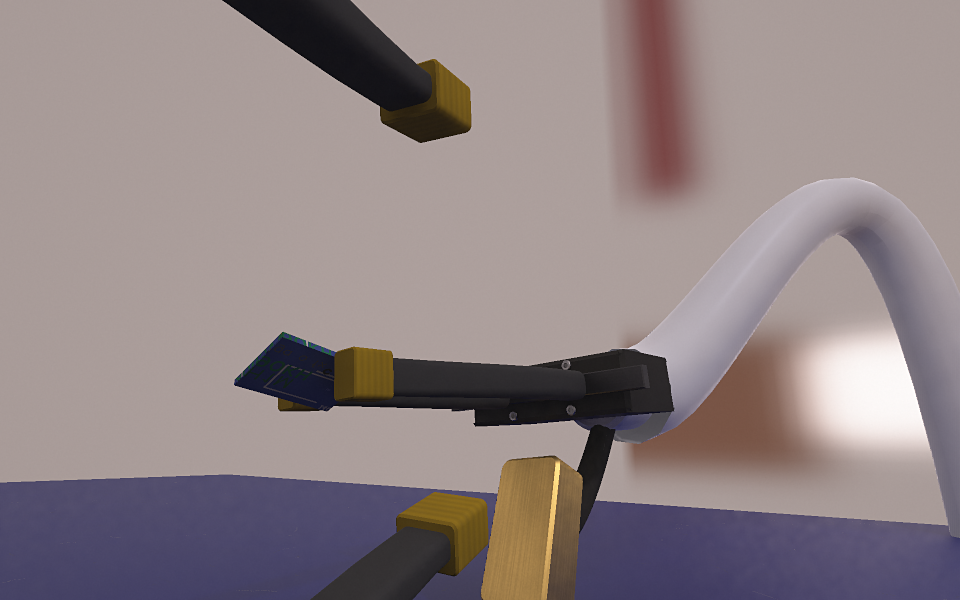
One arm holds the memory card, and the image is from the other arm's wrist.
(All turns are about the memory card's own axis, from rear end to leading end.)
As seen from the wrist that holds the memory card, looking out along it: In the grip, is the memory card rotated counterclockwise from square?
no
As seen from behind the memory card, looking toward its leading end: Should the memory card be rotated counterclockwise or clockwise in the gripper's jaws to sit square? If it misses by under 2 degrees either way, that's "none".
counterclockwise
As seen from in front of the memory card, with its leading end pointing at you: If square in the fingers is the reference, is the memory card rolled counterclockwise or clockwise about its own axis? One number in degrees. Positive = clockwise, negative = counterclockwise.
-27.3
